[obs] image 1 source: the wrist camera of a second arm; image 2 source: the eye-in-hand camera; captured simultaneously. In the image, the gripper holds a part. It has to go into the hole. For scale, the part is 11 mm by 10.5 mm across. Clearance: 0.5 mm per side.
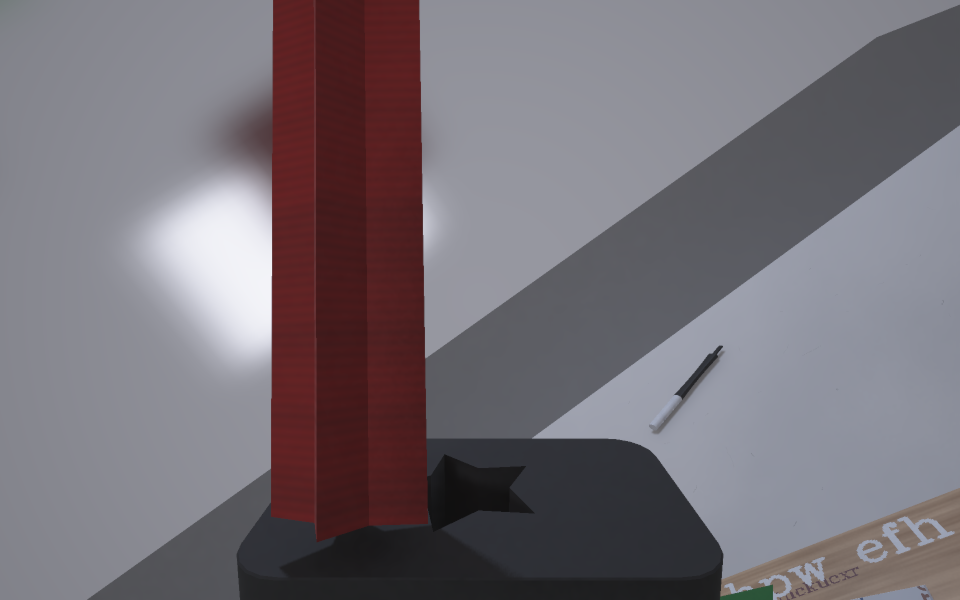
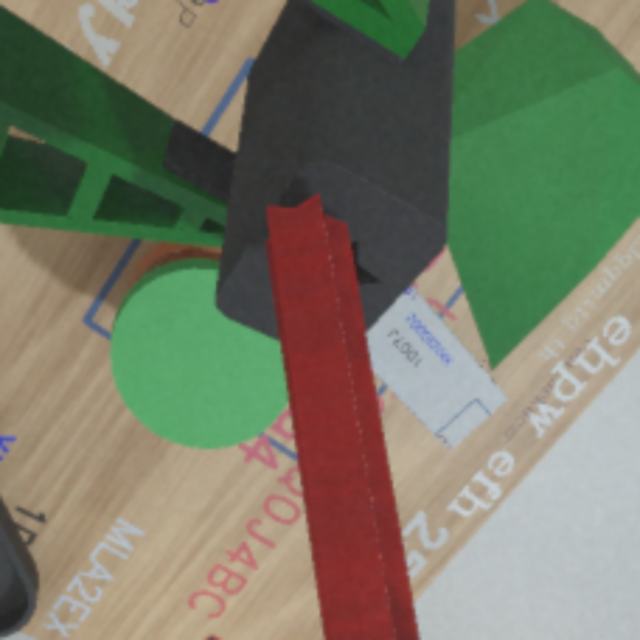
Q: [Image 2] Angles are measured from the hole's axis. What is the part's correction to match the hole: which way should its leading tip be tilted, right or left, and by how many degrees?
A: Right, 13 degrees

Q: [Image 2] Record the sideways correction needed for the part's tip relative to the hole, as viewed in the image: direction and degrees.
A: Right, 13°

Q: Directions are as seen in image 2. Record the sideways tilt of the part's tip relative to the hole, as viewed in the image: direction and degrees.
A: Left, 13°

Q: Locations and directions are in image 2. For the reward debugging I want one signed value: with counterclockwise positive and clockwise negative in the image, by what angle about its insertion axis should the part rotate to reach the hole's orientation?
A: -6°

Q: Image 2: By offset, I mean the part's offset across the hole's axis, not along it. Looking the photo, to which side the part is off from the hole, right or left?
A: Left

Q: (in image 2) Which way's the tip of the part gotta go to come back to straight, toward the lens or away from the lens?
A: Away

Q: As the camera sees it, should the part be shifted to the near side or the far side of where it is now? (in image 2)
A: the far side
